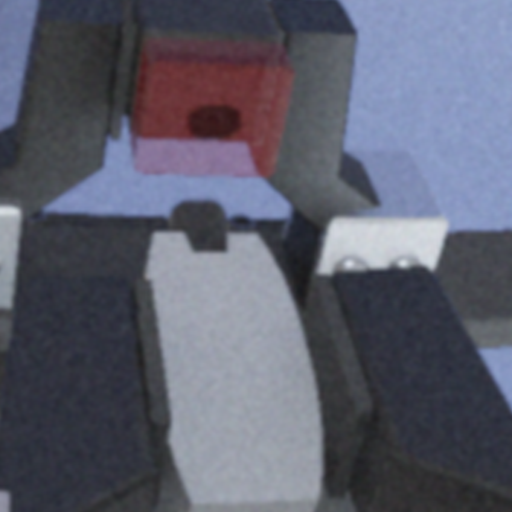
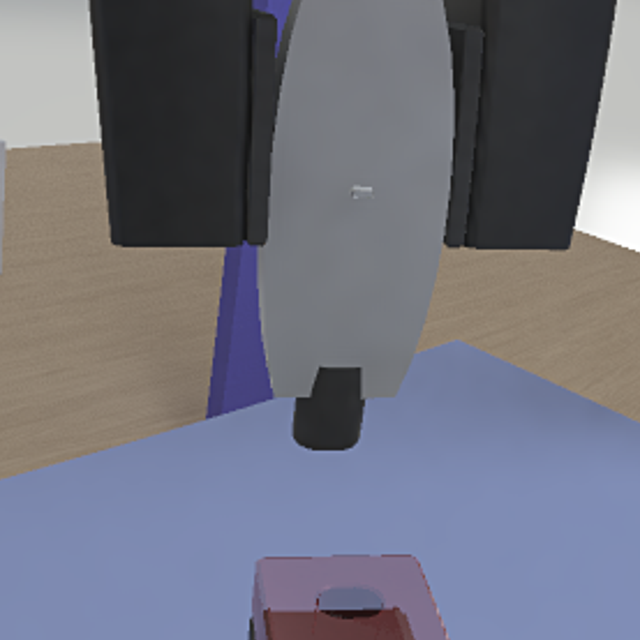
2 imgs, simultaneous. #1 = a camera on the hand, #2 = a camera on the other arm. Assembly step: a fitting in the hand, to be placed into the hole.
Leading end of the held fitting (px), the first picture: [197, 214]
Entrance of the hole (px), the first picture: [213, 123]
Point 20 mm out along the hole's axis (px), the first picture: [242, 230]
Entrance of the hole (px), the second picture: [350, 600]
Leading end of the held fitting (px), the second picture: [325, 437]
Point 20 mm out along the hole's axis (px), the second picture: [378, 415]
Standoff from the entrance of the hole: 17.8 mm
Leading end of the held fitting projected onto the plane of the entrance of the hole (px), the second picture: [304, 599]
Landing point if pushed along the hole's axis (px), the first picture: [176, 120]
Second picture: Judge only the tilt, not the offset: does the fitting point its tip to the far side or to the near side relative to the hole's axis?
Far side
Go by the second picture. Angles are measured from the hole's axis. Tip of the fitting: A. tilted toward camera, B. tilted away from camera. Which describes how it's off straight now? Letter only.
B
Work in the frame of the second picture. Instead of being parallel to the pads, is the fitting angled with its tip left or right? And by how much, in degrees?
0 degrees
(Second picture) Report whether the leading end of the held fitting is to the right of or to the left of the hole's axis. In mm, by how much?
4.3 mm left
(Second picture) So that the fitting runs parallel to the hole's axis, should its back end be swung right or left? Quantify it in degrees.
1 degree left
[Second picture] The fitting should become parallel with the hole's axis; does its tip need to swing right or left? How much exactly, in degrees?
1 degree right
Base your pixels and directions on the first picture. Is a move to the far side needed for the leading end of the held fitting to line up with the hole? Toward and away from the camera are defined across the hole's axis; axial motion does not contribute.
Yes
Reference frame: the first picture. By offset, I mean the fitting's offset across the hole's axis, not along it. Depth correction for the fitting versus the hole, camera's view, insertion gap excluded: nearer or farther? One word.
farther
